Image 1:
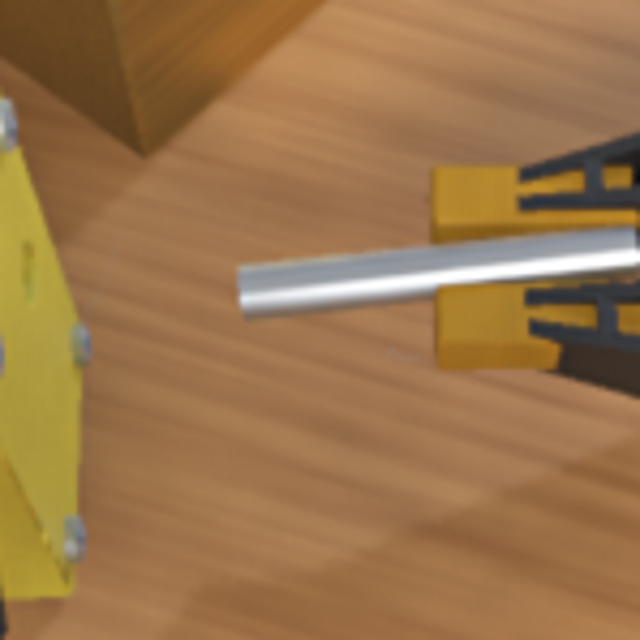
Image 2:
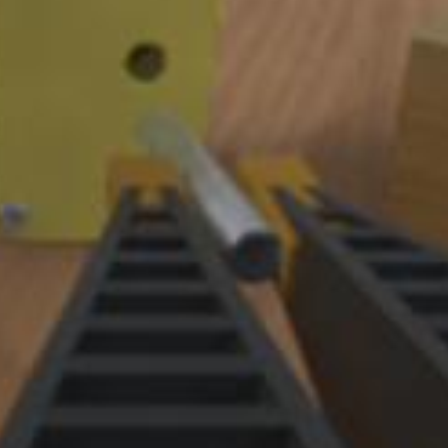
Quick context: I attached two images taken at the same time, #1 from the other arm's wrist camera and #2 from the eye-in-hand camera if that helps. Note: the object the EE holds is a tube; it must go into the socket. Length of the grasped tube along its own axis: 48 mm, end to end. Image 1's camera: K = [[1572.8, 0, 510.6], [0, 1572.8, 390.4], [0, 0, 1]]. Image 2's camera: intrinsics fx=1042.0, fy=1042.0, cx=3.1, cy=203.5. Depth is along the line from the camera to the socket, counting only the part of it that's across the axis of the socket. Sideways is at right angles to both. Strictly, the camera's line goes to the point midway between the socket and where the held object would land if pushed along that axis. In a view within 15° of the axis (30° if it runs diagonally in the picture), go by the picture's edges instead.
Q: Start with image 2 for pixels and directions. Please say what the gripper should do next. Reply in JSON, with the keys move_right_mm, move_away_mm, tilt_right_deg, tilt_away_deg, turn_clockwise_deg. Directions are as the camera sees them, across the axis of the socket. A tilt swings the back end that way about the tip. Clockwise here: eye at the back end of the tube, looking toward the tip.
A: {"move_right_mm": 3.7, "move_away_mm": -1.1, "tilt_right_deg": -3, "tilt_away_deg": 1, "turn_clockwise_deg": 0}

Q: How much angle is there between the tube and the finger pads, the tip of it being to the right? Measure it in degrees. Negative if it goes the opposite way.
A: -4.6
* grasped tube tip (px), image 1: [242, 293]
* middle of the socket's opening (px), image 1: [29, 272]
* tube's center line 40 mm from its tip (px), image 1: [571, 258]
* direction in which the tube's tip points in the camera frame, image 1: [-0.99, 0.11, -0.08]
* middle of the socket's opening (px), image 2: [145, 64]
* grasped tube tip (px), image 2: [155, 128]
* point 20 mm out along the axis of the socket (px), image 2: [168, 100]
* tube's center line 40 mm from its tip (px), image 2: [233, 229]
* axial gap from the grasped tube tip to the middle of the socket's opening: 24 mm
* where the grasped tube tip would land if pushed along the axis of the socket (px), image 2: [130, 80]
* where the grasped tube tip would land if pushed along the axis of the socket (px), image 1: [34, 304]

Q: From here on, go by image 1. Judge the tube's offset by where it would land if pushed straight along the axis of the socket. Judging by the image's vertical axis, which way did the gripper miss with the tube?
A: Down

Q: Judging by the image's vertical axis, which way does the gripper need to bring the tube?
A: Up
